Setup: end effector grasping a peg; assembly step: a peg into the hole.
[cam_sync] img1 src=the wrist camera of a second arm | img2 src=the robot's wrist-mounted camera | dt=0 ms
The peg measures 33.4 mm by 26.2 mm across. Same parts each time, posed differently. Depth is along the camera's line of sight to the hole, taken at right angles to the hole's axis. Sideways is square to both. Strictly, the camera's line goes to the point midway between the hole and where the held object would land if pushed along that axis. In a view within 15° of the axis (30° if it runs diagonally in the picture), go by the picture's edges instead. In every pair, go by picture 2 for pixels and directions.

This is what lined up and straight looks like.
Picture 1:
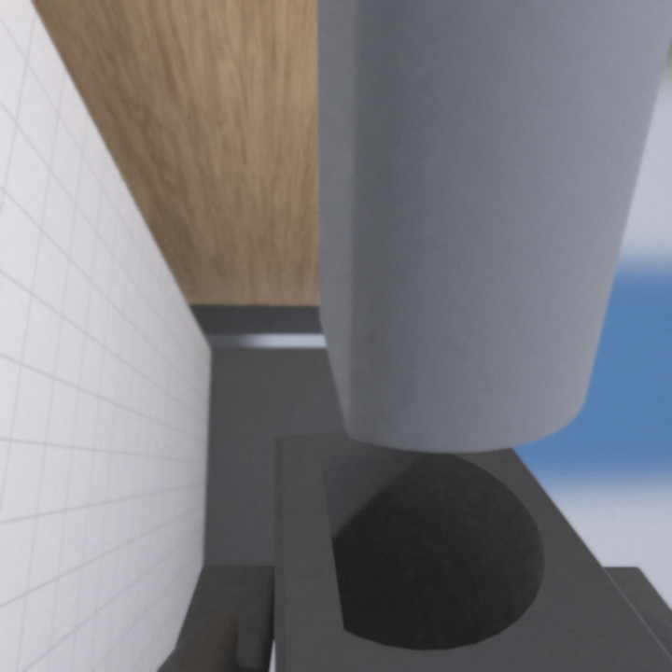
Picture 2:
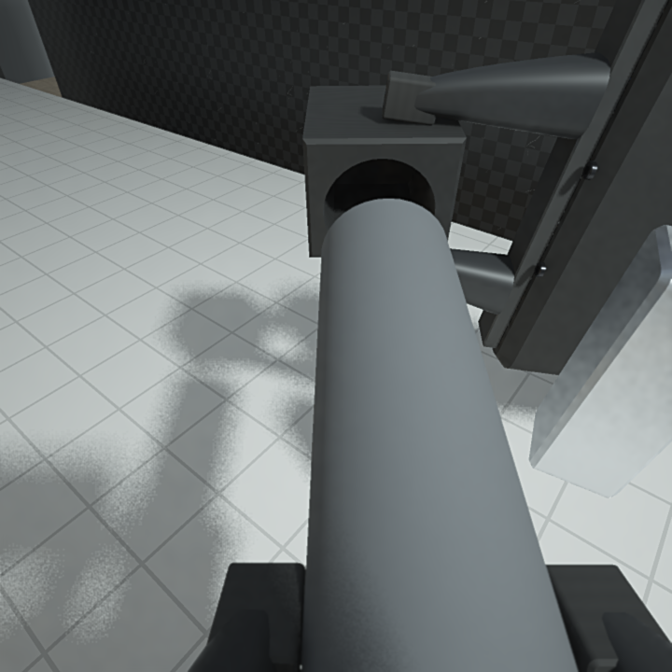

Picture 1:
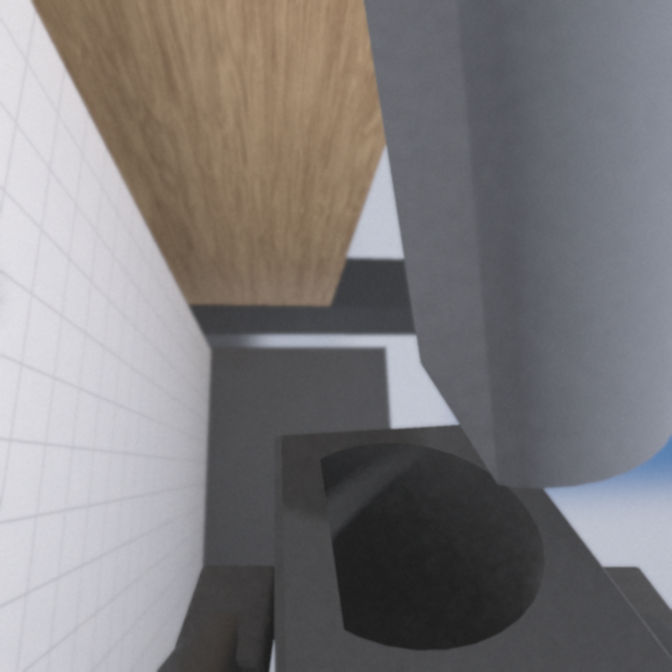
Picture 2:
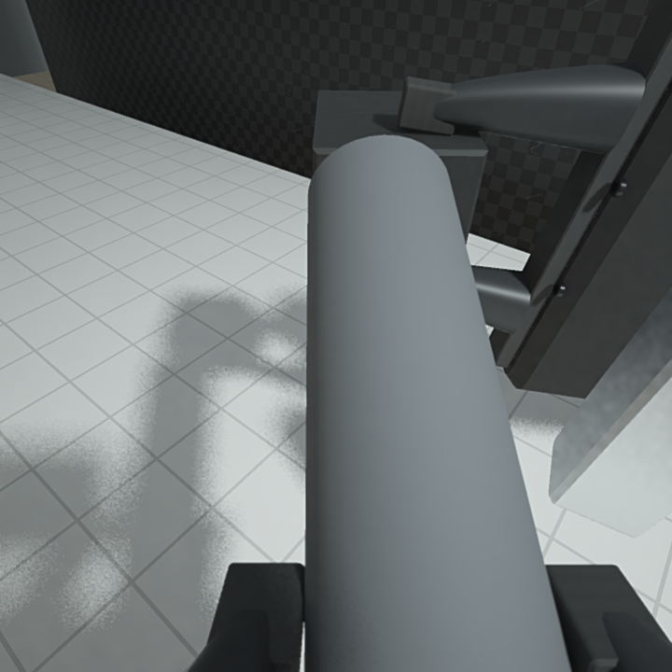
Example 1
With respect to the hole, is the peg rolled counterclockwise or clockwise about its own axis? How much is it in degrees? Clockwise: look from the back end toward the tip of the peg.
Counterclockwise, 1°

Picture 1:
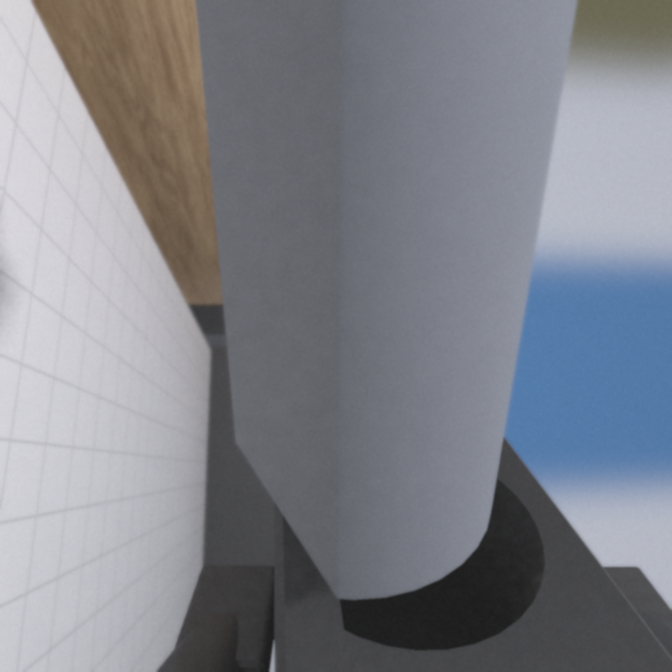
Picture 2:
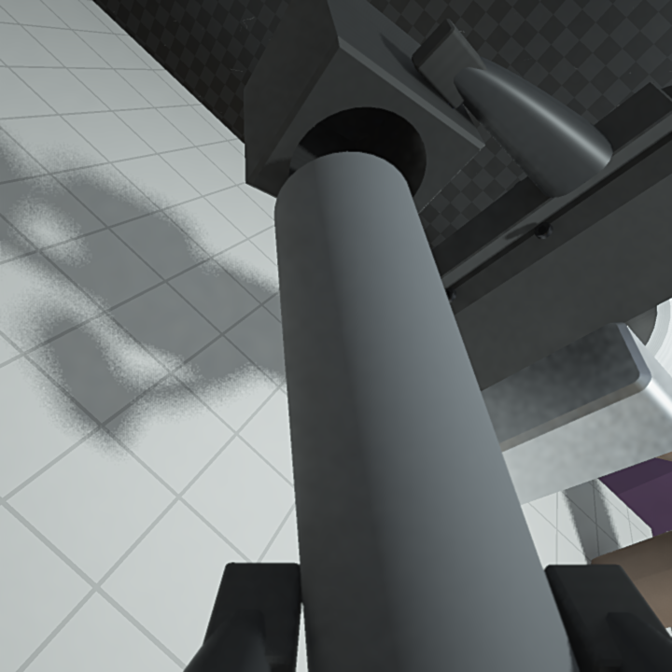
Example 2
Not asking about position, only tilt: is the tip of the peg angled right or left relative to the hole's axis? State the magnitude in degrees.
0°
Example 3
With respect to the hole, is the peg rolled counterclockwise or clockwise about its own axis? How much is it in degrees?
Counterclockwise, 23°

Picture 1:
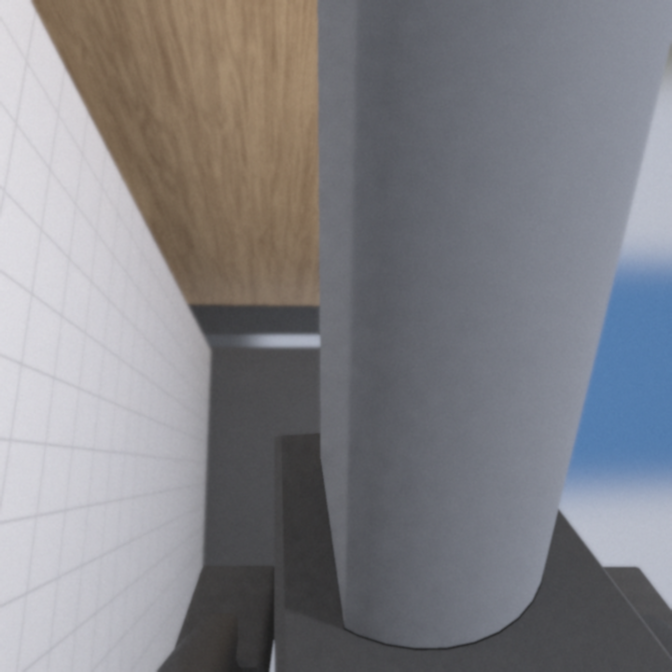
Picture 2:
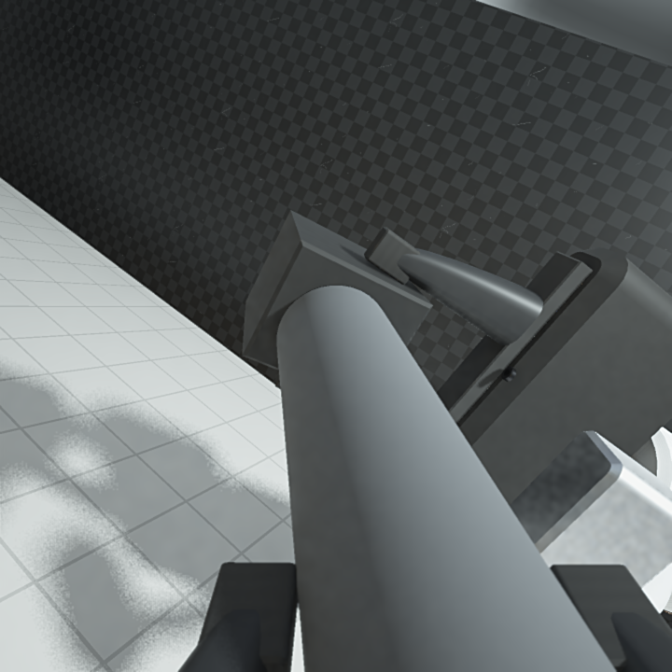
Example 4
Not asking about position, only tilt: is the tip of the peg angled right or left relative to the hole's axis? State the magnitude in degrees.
0°
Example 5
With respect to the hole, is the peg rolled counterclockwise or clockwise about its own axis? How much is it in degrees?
0°

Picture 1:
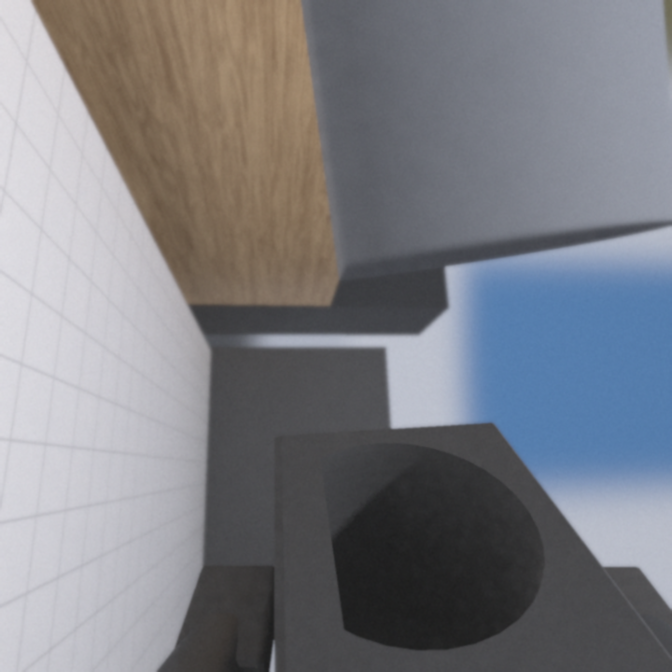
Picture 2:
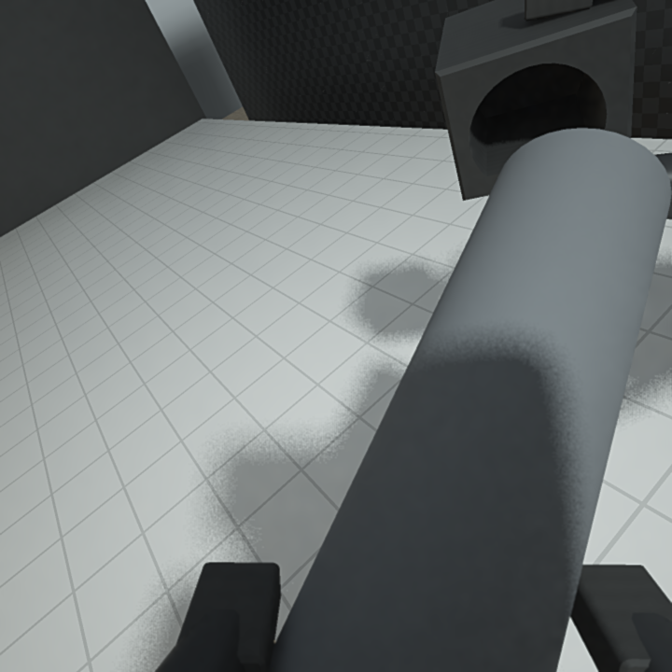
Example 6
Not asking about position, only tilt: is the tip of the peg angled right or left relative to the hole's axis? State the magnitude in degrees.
Right, 19°
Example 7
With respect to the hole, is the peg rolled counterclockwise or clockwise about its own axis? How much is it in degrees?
Clockwise, 5°

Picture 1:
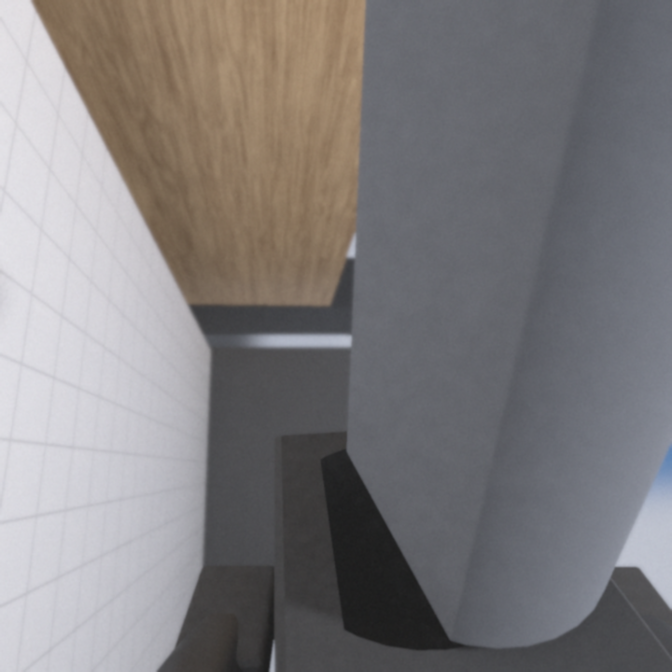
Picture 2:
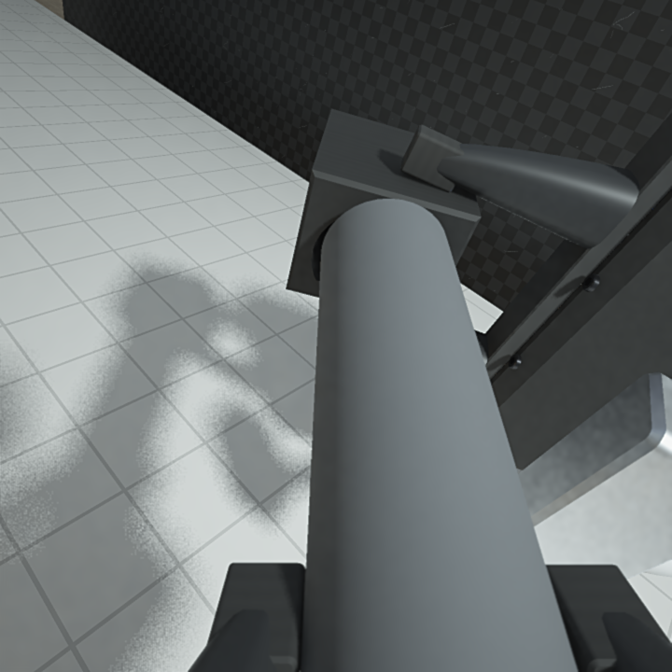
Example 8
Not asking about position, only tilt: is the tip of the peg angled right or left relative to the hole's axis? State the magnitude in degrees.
Left, 5°
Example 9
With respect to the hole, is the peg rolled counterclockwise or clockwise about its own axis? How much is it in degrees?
Counterclockwise, 13°
